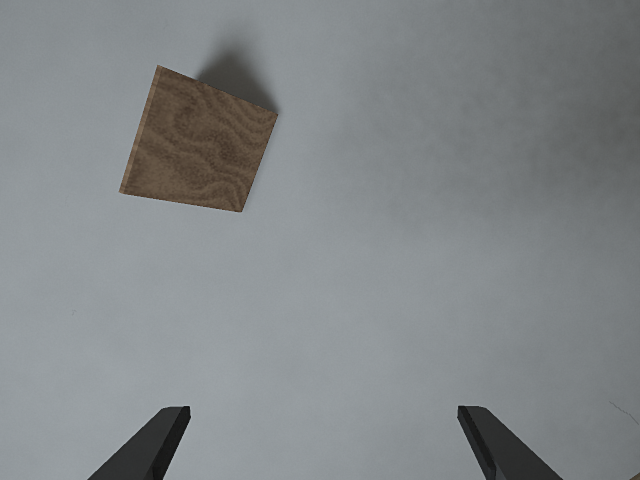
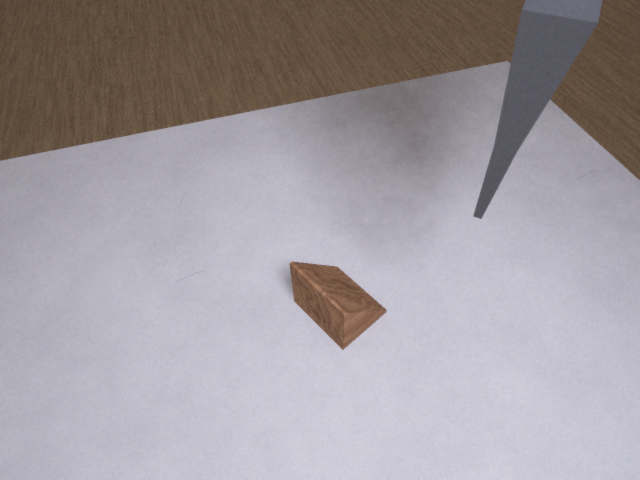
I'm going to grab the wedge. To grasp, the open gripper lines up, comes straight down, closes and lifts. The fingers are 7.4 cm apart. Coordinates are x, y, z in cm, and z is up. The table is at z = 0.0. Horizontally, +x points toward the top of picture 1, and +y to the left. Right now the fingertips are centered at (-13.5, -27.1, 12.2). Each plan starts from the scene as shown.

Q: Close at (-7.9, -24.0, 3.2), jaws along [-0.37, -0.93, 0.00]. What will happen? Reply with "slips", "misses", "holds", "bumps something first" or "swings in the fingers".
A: bumps something first

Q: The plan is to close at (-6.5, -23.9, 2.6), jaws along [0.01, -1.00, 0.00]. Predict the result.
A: A finger hits the wedge on the way in.

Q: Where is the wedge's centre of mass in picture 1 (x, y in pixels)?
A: (196, 143)

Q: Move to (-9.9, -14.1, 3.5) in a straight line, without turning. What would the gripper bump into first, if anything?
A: Nothing
